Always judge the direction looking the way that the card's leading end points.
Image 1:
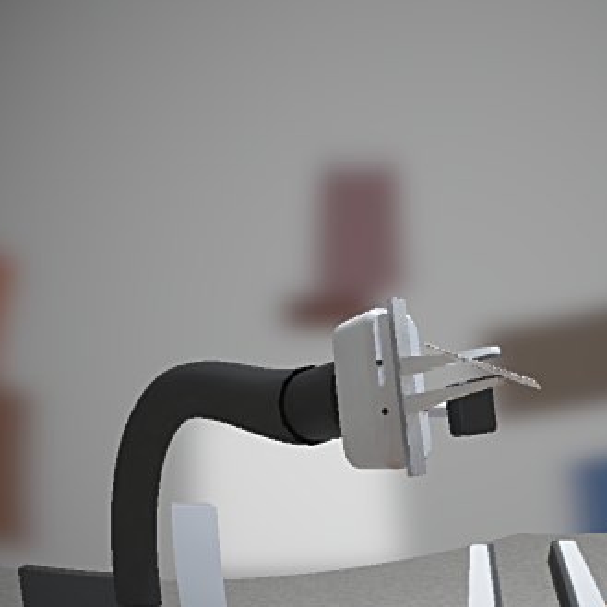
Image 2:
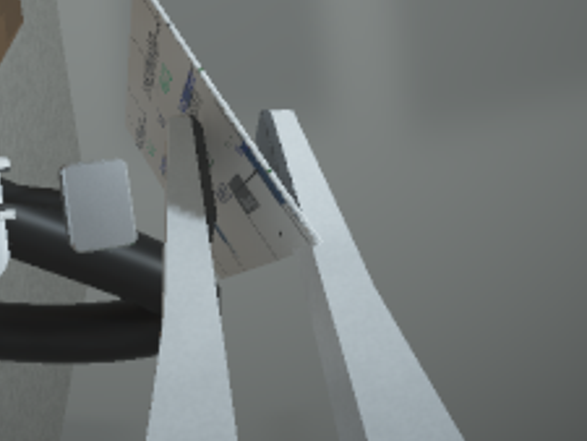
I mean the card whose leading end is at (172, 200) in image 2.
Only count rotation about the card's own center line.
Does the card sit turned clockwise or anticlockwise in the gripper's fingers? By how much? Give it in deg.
Anticlockwise, 28°
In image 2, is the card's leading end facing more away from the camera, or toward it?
Away
